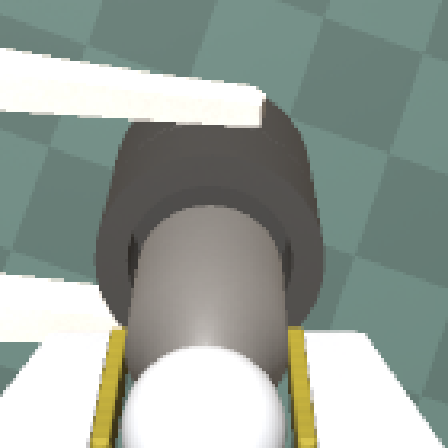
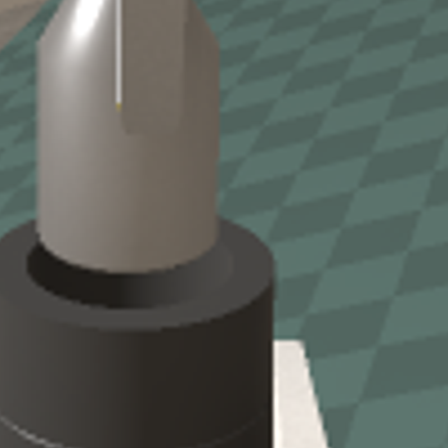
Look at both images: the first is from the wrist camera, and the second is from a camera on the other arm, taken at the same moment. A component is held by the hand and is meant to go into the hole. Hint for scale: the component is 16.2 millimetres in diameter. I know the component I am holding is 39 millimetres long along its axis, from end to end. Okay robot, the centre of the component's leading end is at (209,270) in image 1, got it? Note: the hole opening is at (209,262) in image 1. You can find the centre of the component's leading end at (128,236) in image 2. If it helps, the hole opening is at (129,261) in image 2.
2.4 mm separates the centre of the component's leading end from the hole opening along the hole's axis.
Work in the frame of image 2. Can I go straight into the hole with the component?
Yes. It's lined up and straight, so guide it straight in.
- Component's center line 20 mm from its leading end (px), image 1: (206,360)
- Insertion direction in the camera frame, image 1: [0.00, -0.28, 0.96]
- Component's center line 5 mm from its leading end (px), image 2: (128,184)
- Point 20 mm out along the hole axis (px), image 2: (129,48)
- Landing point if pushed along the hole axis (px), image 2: (128,261)
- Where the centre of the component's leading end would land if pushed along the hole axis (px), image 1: (210,261)
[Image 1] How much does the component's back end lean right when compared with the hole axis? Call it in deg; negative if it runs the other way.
0
